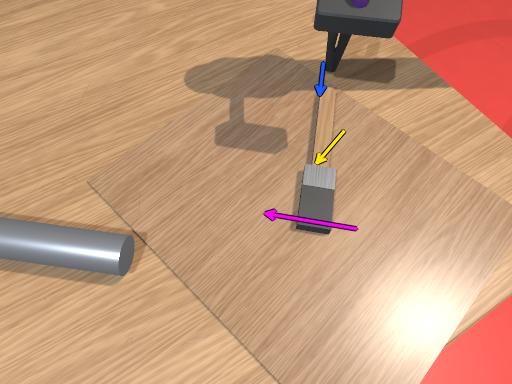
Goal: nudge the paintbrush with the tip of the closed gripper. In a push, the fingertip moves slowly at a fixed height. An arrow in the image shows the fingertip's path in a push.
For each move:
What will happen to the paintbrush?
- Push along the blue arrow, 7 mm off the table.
It slides along with almost no turn.
